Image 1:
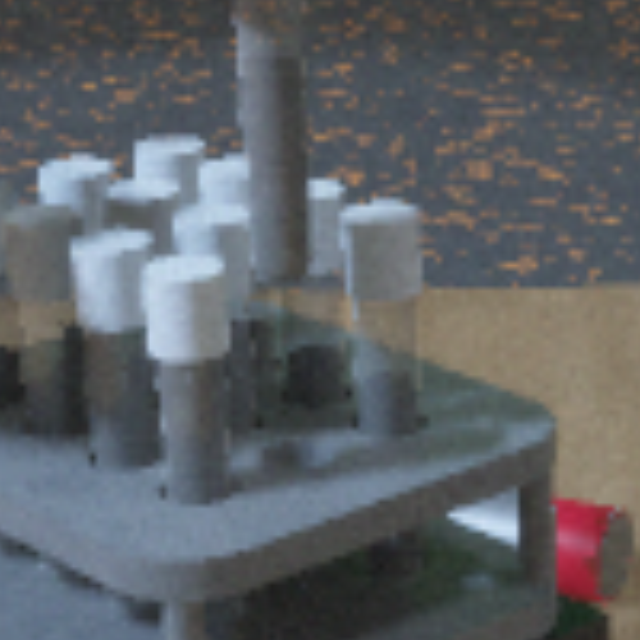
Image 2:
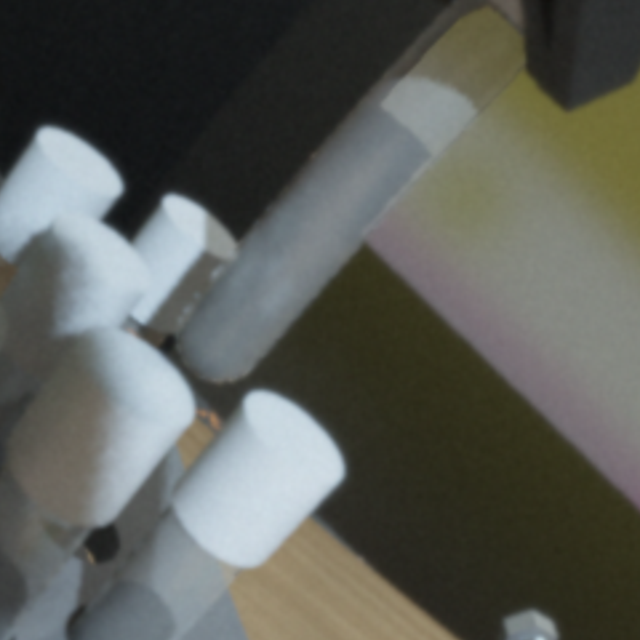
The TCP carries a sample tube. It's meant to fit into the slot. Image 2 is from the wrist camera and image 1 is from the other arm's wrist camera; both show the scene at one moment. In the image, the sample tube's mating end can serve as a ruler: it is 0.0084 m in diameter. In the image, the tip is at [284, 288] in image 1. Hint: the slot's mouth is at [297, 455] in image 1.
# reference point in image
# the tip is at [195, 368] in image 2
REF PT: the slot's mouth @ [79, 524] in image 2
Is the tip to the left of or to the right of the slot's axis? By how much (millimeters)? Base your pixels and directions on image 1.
0.4 mm left
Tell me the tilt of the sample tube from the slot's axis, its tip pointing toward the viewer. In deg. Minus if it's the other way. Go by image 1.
0
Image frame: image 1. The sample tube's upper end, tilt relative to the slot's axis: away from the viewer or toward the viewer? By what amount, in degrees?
0°
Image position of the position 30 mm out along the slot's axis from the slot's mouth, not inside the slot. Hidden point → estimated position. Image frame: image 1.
[285, 238]
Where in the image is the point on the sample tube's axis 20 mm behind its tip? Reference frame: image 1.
[276, 137]
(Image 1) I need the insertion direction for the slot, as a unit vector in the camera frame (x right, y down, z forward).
[0.00, 0.93, 0.36]
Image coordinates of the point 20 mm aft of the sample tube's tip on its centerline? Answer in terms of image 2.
[329, 209]
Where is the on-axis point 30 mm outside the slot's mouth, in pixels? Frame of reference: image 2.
[242, 317]
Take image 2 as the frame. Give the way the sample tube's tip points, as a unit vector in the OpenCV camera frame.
[-0.69, 0.70, 0.20]
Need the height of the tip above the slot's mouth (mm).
23.1
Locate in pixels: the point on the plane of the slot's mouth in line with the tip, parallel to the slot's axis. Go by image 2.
[74, 523]
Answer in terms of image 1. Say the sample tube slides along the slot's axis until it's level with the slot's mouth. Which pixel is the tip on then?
[293, 454]
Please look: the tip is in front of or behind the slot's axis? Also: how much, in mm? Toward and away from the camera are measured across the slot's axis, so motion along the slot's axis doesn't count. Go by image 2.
0.4 mm in front
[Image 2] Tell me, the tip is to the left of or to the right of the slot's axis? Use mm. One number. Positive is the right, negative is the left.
-0.4
